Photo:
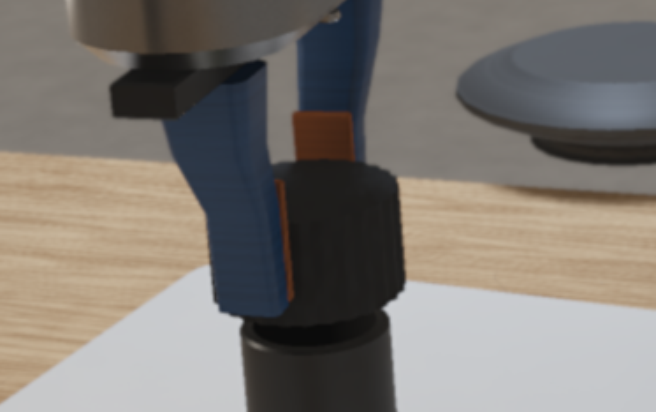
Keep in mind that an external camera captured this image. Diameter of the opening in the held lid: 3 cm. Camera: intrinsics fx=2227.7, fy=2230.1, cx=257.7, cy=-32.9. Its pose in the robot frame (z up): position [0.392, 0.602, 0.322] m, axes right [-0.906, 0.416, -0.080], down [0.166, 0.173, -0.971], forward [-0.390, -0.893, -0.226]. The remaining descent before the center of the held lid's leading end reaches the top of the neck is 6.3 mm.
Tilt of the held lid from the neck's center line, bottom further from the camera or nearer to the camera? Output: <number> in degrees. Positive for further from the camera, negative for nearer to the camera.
-0.1
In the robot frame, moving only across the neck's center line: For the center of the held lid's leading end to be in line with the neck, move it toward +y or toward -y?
+y
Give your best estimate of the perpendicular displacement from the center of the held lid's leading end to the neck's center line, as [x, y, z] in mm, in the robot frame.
[-0.1, 0.9, 0.0]
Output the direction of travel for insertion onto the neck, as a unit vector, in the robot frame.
[0.00, 0.00, -1.00]
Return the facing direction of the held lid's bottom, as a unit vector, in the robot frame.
[0.00, 0.00, -1.00]
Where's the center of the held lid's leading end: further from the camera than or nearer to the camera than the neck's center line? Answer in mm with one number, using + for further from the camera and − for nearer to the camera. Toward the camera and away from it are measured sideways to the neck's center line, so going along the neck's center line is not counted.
0.8
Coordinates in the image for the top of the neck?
(314, 322)
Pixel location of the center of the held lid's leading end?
(309, 288)
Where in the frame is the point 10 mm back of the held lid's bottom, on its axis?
(305, 237)
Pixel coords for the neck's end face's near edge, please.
(316, 350)
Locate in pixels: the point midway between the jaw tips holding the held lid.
(297, 259)
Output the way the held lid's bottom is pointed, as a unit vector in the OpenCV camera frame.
[0.08, 0.97, 0.22]
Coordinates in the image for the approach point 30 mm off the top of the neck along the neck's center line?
(302, 166)
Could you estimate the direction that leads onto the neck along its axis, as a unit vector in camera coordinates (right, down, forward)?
[0.08, 0.97, 0.23]
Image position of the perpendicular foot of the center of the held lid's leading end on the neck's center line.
(312, 290)
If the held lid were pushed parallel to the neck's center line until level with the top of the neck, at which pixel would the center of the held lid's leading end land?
(311, 320)
